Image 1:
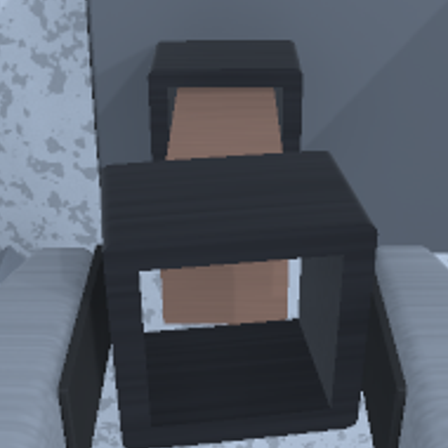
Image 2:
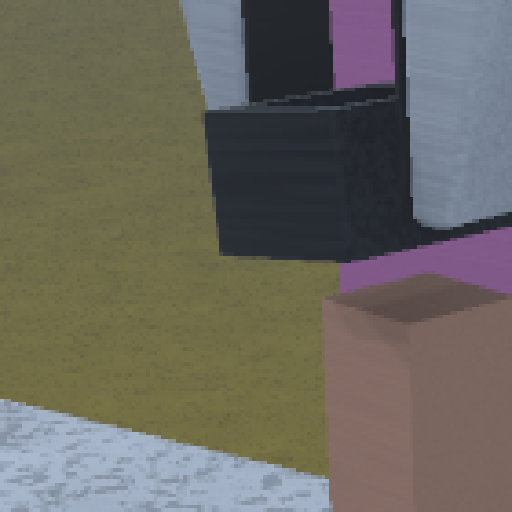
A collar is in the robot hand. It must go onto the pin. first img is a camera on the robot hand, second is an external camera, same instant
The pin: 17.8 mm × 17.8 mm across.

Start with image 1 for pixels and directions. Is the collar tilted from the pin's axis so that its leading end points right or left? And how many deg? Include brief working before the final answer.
Leading end at (219, 257)
10 mm back along its center line: (231, 302)
If it were straight, that would be at (218, 302)
The difference has a component of 12.8 px right
At about 8.68 px/mm, that's 12.8 / 8.68 = 1.5 mm
Its tail end leans asin(1.5 / 10) = 9° that way, so its leading end points left
So: 9 degrees left
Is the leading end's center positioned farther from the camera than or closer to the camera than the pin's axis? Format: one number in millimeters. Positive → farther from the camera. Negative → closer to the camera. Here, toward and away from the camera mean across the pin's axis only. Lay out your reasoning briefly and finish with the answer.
Image 1: leading end at (219, 257), pin at (224, 271)
Image 2: leading end at (370, 240), pin at (418, 297)
Let g be the gap along the axis, d the offset away from image 1's camera, and s the offset to the right in image 1
s ≈ -0.7 mm
In image 1 it looks -1.8 mm out along the axis: 0.53 g + 0.85 d = -1.8
In image 2 it looks 7.5 mm out along the axis: 0.96 g + 0.16 d + 0.21 s = 7.5
Solving: g = 9.3 mm, d = -7.9 mm
So: -7.9
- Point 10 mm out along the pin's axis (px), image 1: (224, 312)
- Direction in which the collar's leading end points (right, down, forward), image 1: [-0.13, -0.53, 0.83]
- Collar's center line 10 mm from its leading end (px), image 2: (361, 162)
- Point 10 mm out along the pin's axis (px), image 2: (416, 222)
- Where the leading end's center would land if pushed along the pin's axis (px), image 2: (373, 310)
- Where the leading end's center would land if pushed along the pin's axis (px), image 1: (220, 222)
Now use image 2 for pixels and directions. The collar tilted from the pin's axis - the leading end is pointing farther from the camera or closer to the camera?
Closer
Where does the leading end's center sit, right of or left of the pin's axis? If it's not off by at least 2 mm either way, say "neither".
Left
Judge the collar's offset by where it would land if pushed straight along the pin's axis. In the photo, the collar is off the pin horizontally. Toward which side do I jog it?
The right side
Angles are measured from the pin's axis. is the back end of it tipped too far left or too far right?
left
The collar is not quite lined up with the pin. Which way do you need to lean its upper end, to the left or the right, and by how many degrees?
To the right, 5°
